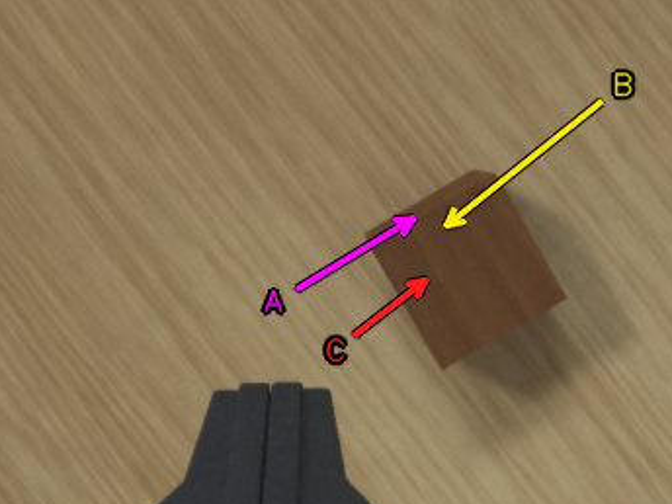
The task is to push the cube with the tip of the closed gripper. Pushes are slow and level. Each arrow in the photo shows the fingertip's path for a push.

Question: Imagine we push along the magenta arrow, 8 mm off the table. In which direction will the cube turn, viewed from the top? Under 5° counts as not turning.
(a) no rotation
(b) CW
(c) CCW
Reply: b
